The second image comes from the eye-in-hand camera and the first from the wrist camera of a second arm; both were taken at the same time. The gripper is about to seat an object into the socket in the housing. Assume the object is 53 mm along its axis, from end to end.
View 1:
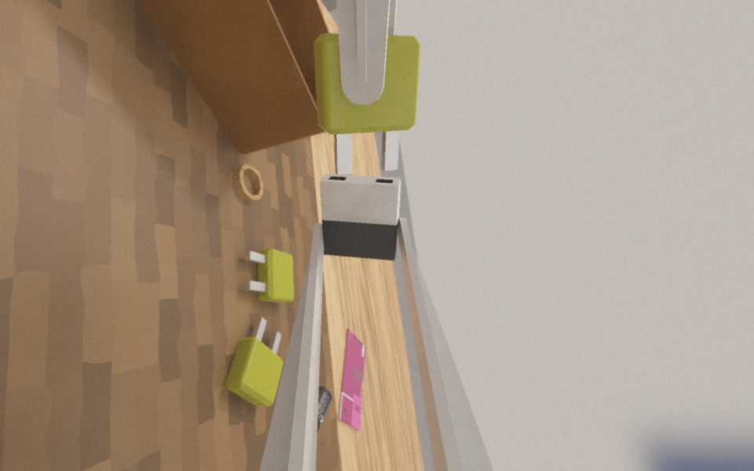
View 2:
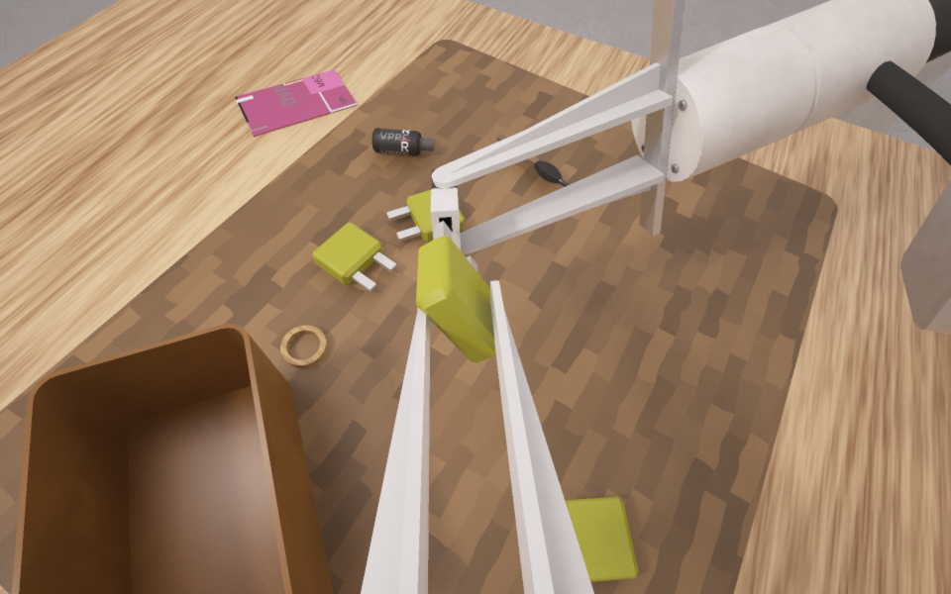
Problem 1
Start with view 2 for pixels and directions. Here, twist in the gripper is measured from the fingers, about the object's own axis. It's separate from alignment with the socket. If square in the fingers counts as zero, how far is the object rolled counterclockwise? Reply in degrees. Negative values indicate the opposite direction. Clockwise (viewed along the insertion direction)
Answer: 30

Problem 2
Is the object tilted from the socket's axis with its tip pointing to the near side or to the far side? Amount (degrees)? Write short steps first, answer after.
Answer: Tip at [457, 245]
50 mm back along its center line: [461, 326]
If it were straight, that would be at [461, 326]
The difference has a component of 0.0 px to the far side
At about 1.92 px/mm, that's 0.0 / 1.92 = 0.0 mm
Its rear end leans asin(0.0 / 50) = 0° that way
Answer: 0°

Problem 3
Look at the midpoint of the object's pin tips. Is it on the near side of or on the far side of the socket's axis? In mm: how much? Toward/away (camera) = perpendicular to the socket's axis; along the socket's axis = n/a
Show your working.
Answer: View 2: tip at [457, 245], socket at [447, 245]
View 1: tip at [366, 172], socket at [360, 179]
Let g be the gap along the axis, d the offset away from view 2's camera, and s the offset to the right in view 2
s ≈ 4.5 mm
In view 2 it looks 0.1 mm out along the axis: 0.59 g + 0.81 d - 0.01 s = 0.1
In view 1 it looks 3.3 mm out along the axis: 0.95 g + 0.05 d - 0.3 s = 3.3
Solving: g = 5.1 mm, d = -3.5 mm
Answer: 3.5 mm to the near side

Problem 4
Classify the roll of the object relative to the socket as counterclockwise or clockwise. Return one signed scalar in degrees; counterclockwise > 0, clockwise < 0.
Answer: 30

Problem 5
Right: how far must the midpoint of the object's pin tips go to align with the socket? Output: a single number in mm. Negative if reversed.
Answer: -4.5

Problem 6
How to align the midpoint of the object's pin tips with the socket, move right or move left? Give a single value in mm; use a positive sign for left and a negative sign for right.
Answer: 4.5

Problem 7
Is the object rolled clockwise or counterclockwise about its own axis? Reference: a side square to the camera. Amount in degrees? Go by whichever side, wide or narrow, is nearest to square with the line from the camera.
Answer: 30° counterclockwise
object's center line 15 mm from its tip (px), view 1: [367, 138]
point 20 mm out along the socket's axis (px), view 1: [361, 135]
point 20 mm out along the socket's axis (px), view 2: [448, 273]
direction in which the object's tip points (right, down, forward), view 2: [-0.05, -0.68, 0.73]
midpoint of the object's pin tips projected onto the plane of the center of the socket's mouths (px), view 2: [456, 238]
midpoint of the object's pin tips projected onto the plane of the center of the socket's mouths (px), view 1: [366, 183]
